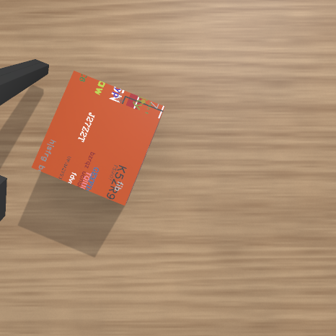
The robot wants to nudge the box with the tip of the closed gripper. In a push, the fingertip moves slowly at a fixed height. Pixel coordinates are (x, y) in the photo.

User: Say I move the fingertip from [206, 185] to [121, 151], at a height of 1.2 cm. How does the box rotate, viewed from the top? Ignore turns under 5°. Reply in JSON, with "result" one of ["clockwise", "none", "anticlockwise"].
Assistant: {"result": "none"}
